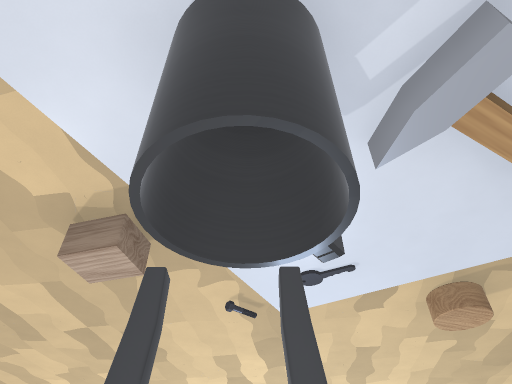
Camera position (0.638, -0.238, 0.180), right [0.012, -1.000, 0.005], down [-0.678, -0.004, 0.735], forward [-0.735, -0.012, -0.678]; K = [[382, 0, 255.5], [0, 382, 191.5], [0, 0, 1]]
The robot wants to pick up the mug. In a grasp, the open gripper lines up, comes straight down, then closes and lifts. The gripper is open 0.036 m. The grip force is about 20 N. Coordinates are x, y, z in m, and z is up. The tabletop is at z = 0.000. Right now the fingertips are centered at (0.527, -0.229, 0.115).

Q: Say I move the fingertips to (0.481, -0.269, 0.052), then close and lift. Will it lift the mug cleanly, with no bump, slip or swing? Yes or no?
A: No
